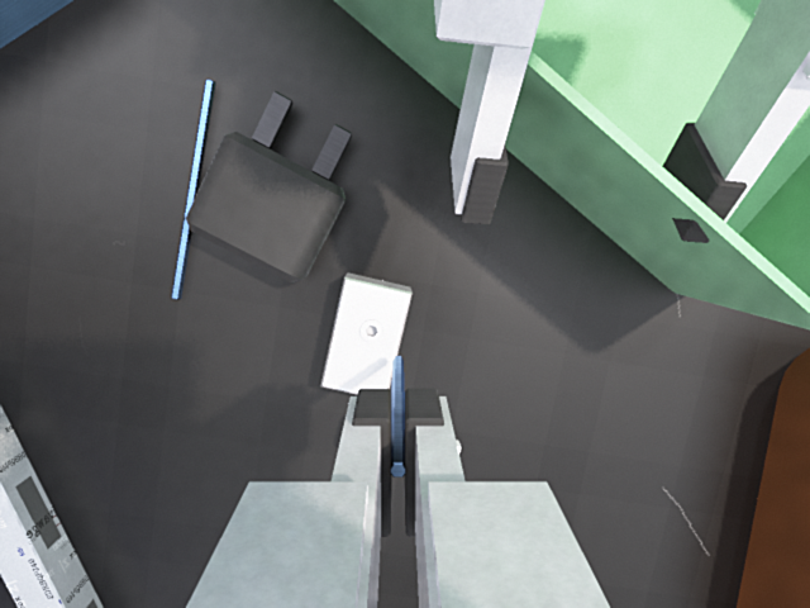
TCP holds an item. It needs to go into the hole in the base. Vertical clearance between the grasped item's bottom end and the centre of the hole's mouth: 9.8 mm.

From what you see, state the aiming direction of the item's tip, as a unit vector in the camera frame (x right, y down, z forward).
[0.00, -0.20, 0.98]
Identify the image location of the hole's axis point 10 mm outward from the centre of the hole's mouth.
(370, 337)
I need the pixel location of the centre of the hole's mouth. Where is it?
(371, 331)
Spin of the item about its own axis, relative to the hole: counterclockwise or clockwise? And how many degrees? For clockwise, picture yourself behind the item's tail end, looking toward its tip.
Unclear from this view: somewhere between 8° counterclockwise and 37° counterclockwise. I'd look again from closer, or from another side.
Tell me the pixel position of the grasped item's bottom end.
(398, 360)
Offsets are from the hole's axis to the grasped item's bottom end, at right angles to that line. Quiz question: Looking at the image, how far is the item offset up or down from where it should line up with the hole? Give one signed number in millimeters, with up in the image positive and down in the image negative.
-7.8 mm
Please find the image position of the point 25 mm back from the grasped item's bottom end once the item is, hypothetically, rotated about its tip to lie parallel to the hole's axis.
(399, 382)
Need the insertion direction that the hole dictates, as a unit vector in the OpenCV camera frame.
[-0.02, -0.16, 0.99]
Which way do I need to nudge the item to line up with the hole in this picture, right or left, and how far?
Left, 8.7 mm
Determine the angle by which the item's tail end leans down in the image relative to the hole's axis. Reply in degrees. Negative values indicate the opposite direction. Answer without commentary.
+3
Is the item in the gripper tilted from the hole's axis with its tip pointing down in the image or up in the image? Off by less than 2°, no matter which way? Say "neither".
Up
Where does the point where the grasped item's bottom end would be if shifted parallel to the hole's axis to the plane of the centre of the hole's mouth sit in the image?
(397, 353)
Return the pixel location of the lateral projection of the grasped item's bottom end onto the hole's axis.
(370, 336)
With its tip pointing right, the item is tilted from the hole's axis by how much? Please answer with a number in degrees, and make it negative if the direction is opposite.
+1
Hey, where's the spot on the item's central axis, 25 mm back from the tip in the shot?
(398, 385)
